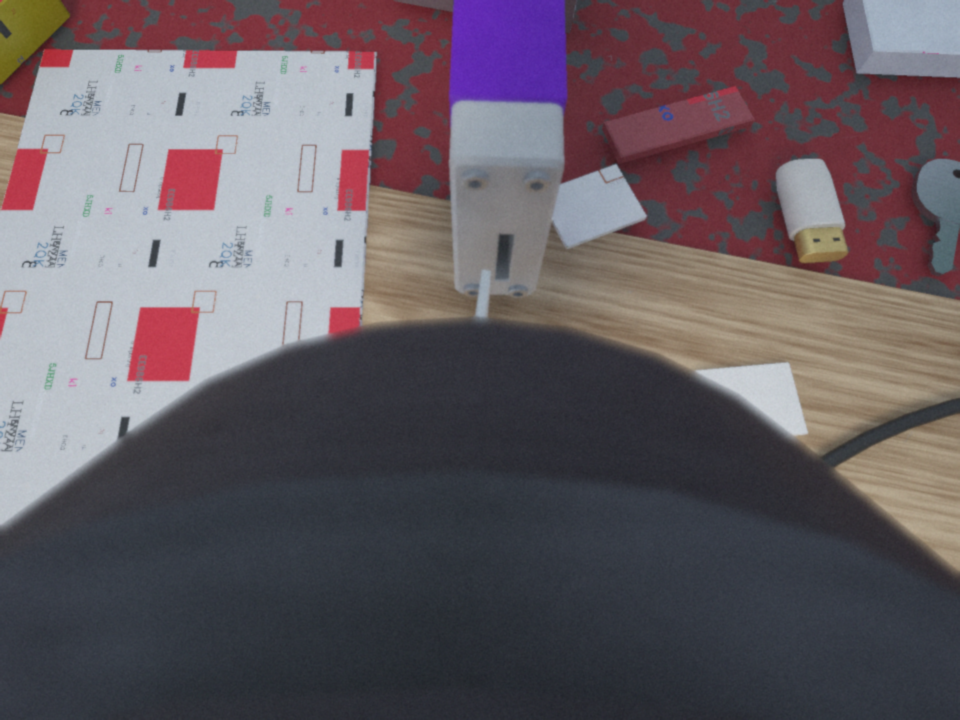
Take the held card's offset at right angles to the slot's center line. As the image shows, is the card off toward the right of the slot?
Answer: No
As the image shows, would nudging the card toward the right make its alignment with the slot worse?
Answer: No
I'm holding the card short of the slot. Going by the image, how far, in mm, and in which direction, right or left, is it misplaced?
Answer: 4.8 mm, left
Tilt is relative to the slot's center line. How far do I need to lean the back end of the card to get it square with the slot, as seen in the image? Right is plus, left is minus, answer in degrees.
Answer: 6°
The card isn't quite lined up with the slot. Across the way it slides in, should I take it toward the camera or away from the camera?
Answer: away
